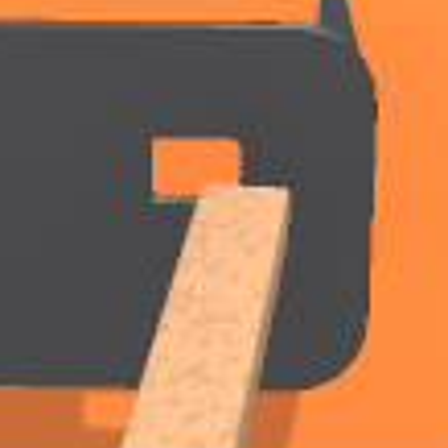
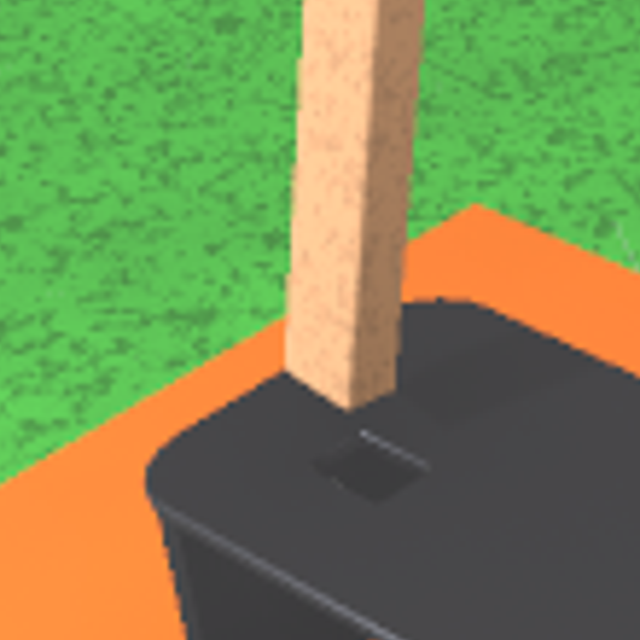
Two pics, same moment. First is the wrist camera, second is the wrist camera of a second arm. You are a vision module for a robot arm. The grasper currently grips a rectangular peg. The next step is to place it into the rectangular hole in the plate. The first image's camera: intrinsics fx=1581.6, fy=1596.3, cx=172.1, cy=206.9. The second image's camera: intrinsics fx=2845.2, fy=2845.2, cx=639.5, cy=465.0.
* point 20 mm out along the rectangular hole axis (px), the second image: (339, 290)
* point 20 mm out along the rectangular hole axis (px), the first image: (188, 232)
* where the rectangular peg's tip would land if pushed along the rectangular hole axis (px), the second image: (349, 434)
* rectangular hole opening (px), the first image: (195, 169)
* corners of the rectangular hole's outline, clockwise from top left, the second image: (308, 465), (360, 432), (430, 468), (377, 502)
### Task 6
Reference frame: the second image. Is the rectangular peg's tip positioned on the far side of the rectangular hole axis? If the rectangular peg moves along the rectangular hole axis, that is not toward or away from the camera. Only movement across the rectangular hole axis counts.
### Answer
yes
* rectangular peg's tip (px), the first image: (244, 212)
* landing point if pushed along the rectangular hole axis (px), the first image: (245, 192)
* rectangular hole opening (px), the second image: (369, 466)
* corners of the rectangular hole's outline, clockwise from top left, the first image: (150, 139), (239, 140), (239, 199), (150, 198)
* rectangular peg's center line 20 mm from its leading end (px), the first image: (219, 311)
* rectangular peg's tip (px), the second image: (339, 377)
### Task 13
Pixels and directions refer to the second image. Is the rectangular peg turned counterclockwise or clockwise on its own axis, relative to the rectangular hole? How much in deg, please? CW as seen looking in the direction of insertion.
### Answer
0 degrees
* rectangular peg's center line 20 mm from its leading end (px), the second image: (351, 195)
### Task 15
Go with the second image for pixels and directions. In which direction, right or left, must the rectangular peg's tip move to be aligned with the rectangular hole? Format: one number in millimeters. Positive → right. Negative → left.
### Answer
+1.4
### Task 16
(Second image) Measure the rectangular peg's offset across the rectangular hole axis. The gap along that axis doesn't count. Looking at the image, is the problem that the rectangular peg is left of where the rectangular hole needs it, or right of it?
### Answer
It's left of it.
